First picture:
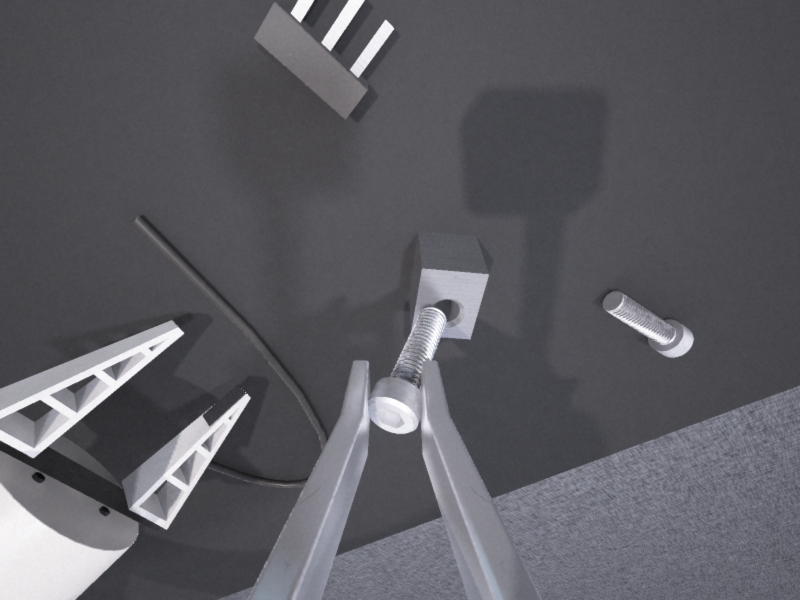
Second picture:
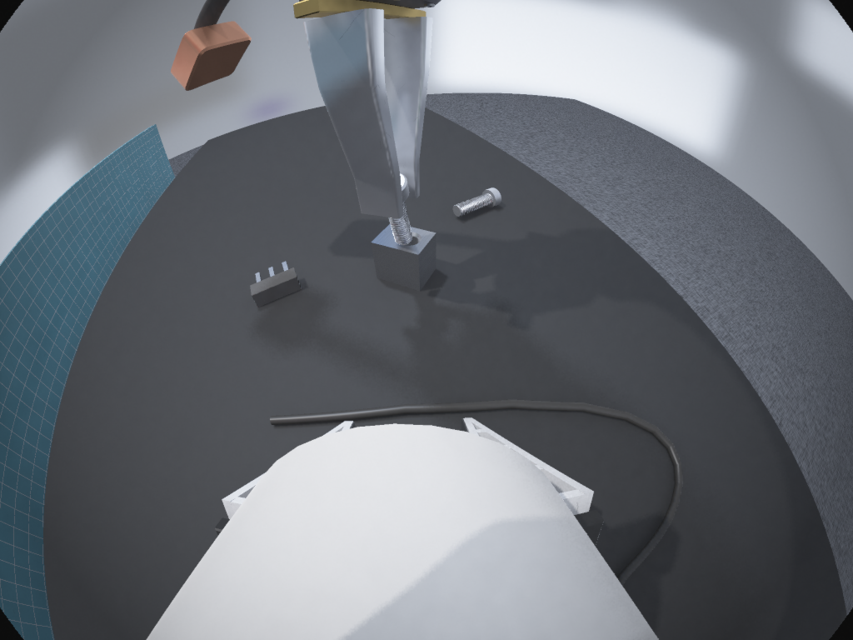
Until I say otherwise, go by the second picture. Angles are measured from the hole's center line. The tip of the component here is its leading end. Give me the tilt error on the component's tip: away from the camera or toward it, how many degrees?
Away from the camera, 19.3°
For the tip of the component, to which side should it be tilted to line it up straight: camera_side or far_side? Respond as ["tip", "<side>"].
["tip", "camera_side"]
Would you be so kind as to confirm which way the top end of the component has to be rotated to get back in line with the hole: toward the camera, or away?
Away
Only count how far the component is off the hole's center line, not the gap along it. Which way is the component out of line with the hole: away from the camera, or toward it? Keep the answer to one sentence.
It is out of line toward the camera.
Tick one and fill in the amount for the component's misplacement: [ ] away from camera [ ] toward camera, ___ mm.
Toward camera, 4.8 mm
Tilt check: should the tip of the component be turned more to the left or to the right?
left
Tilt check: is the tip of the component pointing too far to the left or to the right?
right
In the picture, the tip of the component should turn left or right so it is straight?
left
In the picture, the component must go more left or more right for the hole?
More right
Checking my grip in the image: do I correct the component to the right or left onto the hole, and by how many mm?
Right, 3.7 mm
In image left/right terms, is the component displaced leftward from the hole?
Yes
